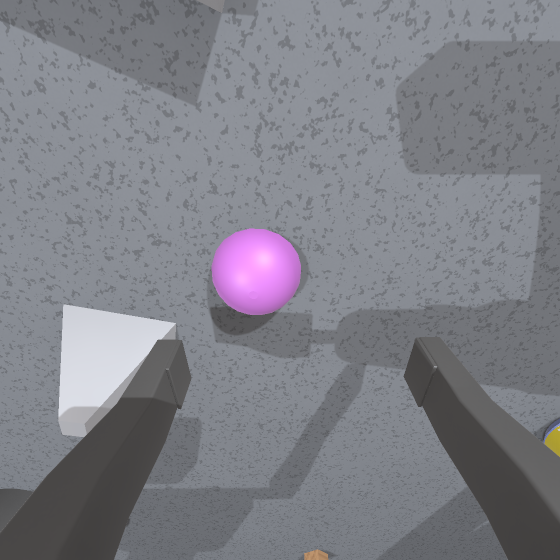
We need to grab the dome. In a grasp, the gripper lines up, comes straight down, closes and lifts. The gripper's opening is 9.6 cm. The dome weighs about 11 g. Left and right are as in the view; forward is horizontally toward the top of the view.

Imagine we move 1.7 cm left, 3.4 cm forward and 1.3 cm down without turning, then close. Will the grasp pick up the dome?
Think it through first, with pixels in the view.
Open fingertips: (139, 277) and (373, 275)
Their height above the table: 1.4 cm
Way in: clear.
The fingers overlap it by 0.7 cm from their tips.
They meet a corner or a slope.
That's too steep for friction to hold.
Answer: No

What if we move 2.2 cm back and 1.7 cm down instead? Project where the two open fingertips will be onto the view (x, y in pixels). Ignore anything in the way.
(203, 365) and (385, 364)

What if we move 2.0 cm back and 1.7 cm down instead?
(202, 362) and (386, 361)

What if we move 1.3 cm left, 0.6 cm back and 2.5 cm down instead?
(177, 331) and (361, 329)
